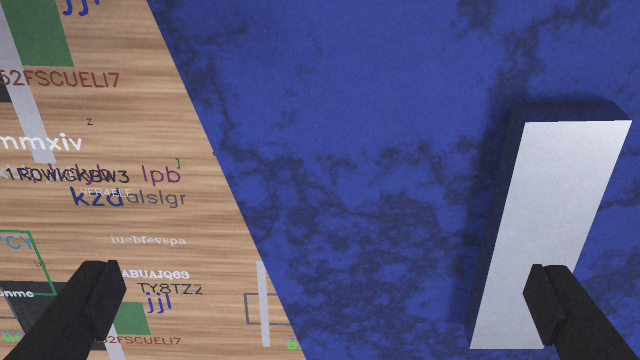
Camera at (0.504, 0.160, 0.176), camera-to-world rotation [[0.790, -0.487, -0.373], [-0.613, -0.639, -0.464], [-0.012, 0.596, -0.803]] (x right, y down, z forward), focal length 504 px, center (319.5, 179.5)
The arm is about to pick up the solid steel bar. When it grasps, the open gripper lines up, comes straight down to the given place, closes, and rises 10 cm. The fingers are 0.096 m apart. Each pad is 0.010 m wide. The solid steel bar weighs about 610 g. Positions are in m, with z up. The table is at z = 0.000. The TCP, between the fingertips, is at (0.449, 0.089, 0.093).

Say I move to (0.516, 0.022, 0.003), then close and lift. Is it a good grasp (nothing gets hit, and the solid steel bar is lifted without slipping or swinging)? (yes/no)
no
